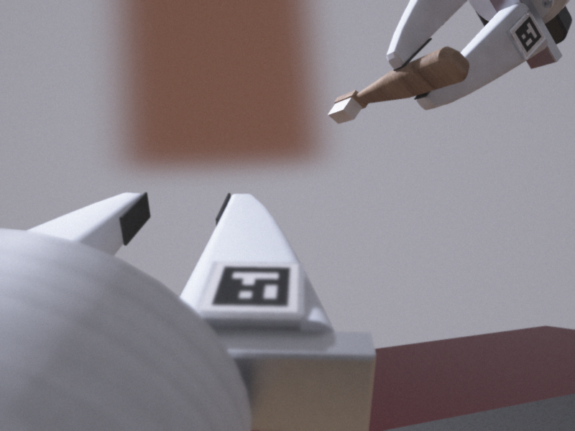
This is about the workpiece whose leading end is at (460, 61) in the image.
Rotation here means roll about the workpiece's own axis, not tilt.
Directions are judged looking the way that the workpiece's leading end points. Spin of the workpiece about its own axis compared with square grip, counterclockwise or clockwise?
clockwise
